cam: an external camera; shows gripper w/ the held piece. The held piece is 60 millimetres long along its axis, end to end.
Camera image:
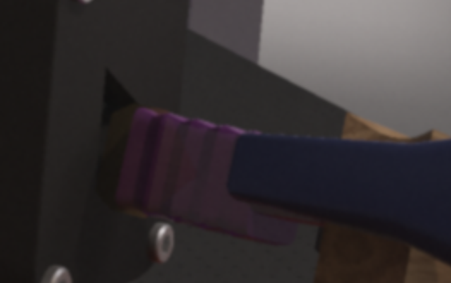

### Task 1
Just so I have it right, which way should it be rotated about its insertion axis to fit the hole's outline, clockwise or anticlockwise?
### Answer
Anticlockwise

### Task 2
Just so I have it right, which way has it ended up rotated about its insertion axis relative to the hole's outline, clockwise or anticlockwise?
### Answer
Clockwise

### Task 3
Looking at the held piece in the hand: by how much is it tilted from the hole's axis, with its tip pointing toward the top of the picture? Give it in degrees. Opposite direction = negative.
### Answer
1

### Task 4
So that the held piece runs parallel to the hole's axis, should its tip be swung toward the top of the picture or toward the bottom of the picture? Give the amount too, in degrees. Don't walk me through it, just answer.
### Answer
Down, 1°

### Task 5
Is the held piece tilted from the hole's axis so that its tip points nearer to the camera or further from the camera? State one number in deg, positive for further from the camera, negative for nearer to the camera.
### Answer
4

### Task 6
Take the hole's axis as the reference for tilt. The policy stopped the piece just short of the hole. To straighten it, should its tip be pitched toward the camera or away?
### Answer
Its tip should be pitched toward the camera.

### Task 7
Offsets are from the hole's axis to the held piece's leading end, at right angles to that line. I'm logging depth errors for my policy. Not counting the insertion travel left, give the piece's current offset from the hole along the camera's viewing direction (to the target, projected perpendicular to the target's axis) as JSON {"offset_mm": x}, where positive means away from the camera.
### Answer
{"offset_mm": -1.6}

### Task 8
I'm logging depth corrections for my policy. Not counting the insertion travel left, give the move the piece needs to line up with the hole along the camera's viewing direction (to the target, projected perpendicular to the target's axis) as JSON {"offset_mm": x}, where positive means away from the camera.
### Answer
{"offset_mm": 1.6}

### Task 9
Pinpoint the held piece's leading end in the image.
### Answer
[114, 155]

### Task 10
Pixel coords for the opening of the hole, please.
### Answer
[116, 120]

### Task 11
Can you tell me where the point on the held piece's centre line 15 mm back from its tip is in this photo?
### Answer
[193, 173]

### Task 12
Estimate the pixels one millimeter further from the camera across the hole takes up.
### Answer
2.6

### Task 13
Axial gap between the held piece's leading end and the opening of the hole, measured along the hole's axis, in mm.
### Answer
1.7 mm

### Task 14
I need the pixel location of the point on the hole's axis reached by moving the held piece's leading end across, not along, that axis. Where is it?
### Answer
[125, 122]

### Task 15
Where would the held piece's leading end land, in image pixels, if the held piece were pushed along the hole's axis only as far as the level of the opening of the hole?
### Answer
[105, 153]
